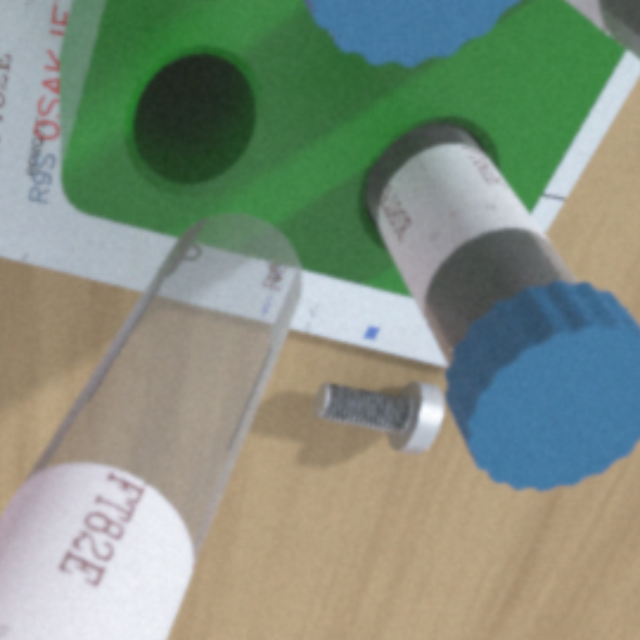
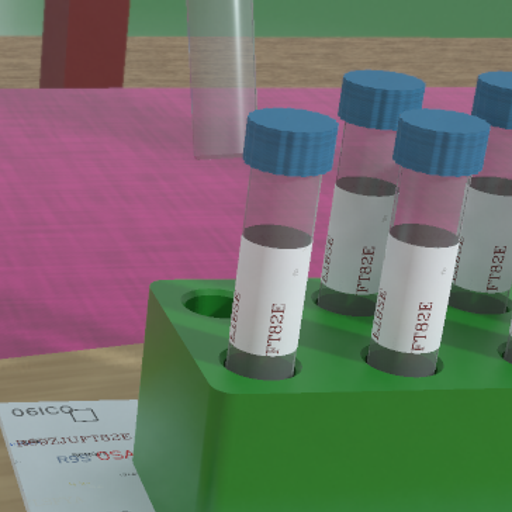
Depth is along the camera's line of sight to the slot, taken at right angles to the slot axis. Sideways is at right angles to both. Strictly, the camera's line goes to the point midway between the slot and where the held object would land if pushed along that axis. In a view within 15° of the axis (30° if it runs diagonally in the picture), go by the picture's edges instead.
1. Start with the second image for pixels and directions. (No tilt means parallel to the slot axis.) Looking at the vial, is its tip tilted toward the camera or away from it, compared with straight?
toward
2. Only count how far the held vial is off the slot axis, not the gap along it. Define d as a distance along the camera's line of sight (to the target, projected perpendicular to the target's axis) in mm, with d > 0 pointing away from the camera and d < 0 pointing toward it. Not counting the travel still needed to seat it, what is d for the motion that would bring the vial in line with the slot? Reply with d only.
3
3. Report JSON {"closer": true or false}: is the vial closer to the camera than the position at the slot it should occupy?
{"closer": true}
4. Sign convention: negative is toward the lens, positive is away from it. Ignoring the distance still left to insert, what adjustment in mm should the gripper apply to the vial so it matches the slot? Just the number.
3
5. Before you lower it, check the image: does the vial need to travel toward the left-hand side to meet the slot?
No
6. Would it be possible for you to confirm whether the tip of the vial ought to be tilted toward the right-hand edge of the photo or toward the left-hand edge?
It ought to be tilted toward the left-hand edge.
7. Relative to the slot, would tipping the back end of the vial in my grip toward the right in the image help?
Yes
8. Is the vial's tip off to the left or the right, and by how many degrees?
The right, 9°
